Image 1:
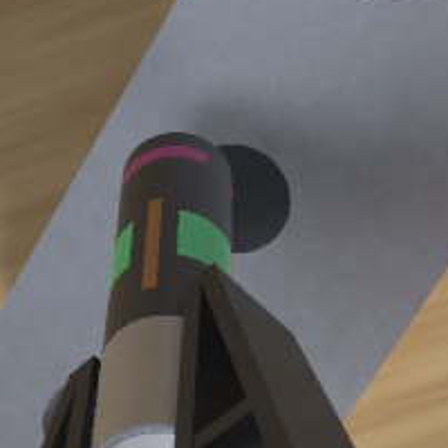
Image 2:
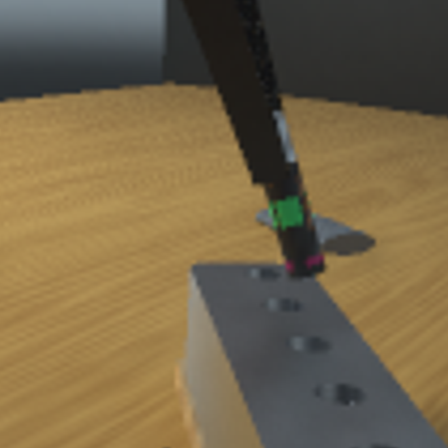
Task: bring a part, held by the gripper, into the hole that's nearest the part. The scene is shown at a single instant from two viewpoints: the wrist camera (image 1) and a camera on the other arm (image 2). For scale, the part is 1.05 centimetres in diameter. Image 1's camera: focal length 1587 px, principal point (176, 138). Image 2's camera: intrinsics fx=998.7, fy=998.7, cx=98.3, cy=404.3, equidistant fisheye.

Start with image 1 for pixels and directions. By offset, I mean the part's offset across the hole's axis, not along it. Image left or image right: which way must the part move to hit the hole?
Image right

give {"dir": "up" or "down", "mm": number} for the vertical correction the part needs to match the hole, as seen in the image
{"dir": "down", "mm": 4}

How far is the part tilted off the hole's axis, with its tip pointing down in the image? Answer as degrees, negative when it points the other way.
-16

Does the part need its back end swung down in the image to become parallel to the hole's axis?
no
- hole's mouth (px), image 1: (234, 199)
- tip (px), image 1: (177, 177)
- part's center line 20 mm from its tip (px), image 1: (170, 295)
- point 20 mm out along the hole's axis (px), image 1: (189, 255)
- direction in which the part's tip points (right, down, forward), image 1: [0.03, -0.48, 0.88]
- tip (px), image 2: (307, 274)
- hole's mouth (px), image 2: (283, 305)
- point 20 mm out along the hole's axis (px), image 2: (289, 233)
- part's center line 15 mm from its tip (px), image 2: (293, 220)
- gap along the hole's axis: 9 mm
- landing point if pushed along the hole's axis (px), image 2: (304, 307)
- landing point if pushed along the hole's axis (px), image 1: (198, 156)

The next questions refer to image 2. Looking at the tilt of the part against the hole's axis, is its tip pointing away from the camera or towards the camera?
towards

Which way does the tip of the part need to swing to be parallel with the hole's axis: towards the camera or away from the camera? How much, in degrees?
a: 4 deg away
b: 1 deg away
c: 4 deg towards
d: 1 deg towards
a
